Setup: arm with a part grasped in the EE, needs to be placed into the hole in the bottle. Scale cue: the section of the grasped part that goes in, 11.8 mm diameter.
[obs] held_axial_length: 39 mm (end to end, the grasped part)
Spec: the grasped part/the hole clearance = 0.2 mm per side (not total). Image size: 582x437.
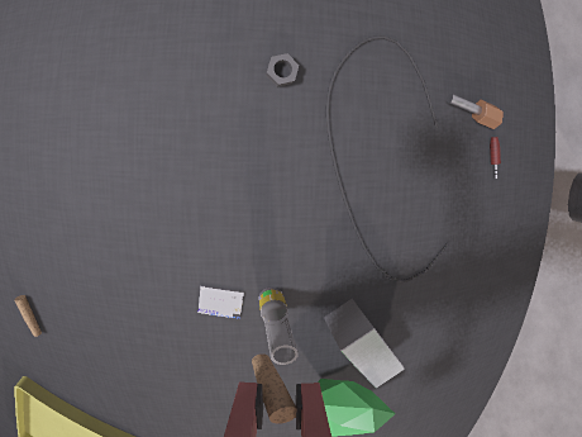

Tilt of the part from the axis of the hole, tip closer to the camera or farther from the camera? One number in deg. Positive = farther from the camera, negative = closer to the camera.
-3
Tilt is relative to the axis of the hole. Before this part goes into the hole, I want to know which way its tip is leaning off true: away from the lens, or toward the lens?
Toward the lens
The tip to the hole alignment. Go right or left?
right
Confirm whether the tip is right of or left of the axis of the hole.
left
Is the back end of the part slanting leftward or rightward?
It slants rightward.
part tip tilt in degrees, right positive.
-9
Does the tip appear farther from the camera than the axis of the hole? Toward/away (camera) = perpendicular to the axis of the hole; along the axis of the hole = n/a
no
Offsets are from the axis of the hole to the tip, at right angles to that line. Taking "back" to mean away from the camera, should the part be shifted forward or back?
back
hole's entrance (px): [284, 355]
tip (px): [260, 360]
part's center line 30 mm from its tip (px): [277, 401]
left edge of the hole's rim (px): [273, 357]
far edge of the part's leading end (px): [261, 365]
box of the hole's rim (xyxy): [273, 347, 295, 362]
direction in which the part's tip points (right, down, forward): [-0.31, -0.05, 0.95]
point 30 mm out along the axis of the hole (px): [293, 392]
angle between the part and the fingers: 18 degrees
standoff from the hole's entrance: 10.9 mm
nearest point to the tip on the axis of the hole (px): [287, 367]
